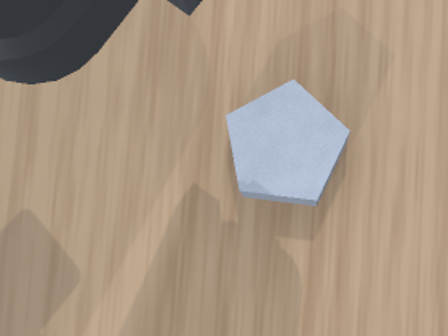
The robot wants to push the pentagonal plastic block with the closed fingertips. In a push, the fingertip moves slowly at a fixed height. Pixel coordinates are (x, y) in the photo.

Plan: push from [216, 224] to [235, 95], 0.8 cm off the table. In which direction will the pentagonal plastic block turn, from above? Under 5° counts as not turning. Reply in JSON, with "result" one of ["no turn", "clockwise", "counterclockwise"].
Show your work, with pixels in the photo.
In the photo, it goes mostly up.
The center of mass is at [285, 147].
The push's line passes left of the center of mass.
Pushing up, left of the center of mass, turns it clockwise.
Answer: {"result": "clockwise"}
